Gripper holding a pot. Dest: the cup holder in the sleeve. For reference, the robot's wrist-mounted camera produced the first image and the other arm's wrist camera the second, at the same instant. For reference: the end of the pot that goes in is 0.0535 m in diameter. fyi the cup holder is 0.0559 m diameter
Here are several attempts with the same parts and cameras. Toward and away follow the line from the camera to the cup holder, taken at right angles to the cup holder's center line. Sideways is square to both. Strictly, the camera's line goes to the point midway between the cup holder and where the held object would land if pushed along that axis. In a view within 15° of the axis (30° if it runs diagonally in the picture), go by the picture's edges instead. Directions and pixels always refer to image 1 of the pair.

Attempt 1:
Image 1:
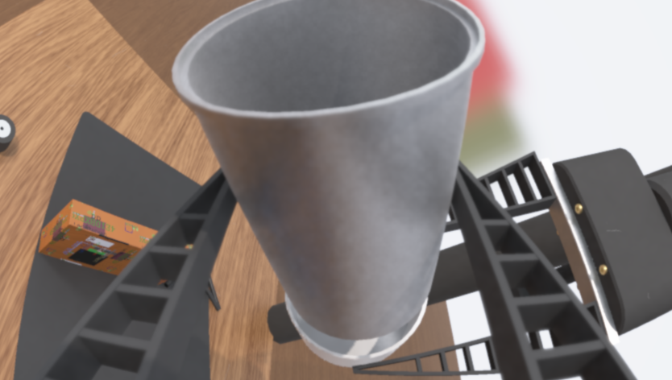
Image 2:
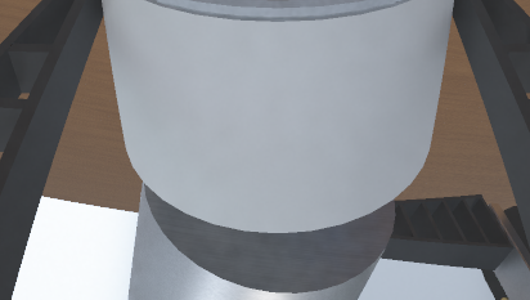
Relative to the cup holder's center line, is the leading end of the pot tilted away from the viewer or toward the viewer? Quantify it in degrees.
Toward, 10.4°
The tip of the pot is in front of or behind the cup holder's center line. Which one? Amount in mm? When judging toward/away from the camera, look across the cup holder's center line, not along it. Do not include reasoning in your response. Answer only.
Behind, 1.0 mm
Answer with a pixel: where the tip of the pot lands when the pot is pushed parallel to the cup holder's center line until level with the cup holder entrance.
(356, 284)

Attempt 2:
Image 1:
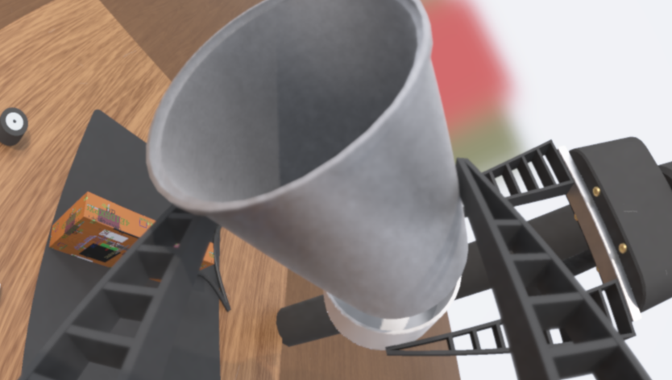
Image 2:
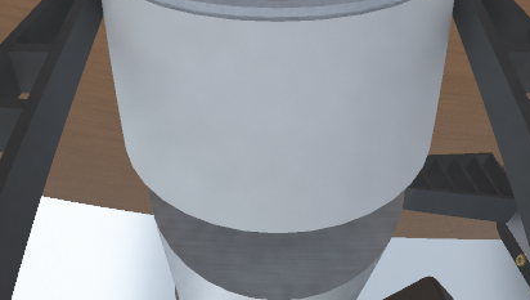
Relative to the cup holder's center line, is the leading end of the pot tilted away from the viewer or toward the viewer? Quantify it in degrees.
Away, 8.6°
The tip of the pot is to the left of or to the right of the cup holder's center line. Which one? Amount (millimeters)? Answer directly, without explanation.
Left, 0.3 mm
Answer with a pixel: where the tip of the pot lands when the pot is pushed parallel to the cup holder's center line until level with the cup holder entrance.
(391, 263)
